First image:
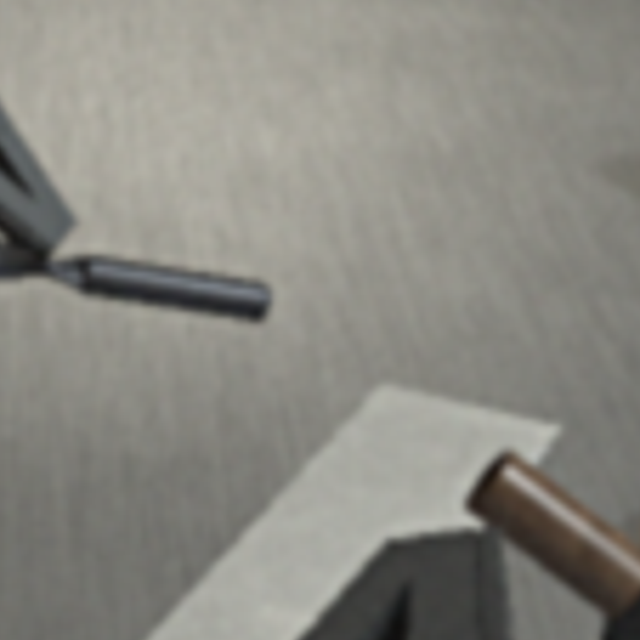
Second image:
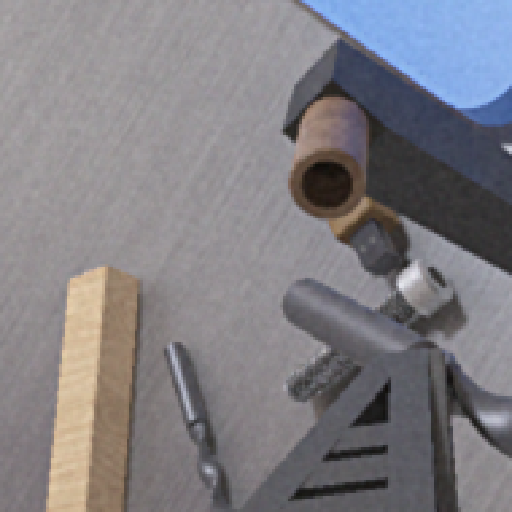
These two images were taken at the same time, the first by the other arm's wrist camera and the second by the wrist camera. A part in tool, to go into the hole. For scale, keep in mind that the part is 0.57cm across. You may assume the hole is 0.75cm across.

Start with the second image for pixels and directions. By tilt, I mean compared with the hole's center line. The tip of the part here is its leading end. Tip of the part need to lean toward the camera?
Yes

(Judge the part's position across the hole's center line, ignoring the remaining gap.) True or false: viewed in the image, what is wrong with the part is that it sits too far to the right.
False

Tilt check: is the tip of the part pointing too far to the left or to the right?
left

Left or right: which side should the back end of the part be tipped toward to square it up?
Left

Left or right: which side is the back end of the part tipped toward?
Right
